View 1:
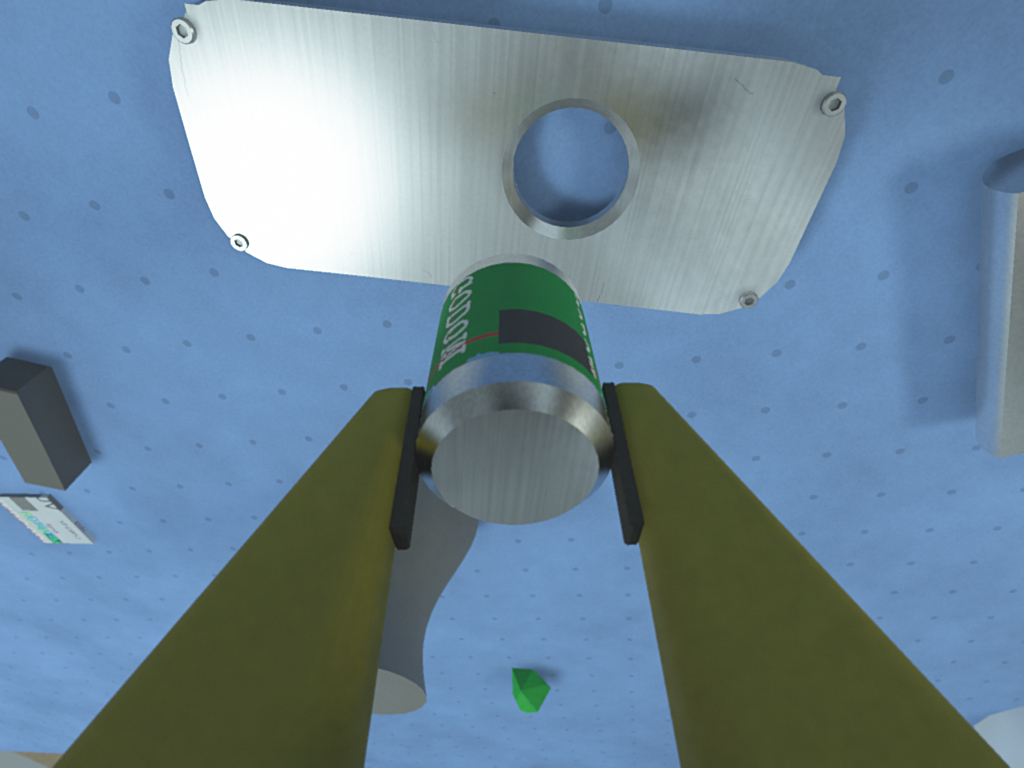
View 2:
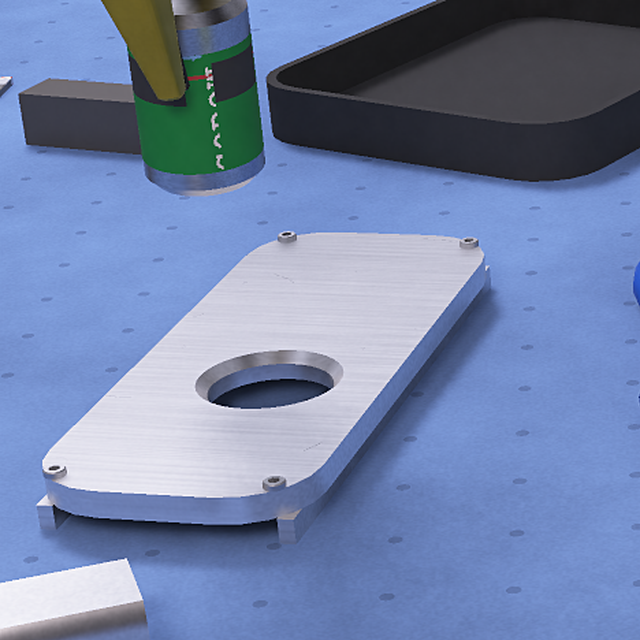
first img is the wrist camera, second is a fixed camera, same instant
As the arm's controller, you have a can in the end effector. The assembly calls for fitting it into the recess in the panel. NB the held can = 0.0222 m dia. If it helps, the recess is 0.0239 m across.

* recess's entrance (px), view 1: [570, 174]
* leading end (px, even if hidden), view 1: [511, 312]
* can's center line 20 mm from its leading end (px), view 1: [513, 389]
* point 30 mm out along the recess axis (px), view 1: [571, 236]
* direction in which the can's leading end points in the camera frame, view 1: [-0.01, -0.61, 0.79]
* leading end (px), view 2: [206, 176]
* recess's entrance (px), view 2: [269, 378]
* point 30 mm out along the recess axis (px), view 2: [250, 228]
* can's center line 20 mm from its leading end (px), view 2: [193, 74]
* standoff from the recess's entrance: 36.9 mm
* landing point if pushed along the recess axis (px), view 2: [230, 359]
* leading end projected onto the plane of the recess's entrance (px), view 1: [524, 222]
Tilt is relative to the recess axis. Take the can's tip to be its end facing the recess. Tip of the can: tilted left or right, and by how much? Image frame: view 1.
Left by 5.0°
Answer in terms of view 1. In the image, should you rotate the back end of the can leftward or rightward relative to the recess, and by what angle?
Leftward, 5.0°
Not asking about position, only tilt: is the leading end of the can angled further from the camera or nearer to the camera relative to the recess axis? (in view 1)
further
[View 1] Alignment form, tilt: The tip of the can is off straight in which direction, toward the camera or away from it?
The tip is off straight by 2.0° away from the camera.
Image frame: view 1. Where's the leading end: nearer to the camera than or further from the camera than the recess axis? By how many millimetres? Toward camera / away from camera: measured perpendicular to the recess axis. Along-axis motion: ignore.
10.5 mm further
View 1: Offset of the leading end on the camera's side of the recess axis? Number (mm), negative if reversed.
-10.5
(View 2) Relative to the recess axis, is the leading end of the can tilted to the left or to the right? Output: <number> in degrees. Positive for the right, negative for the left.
-0.2
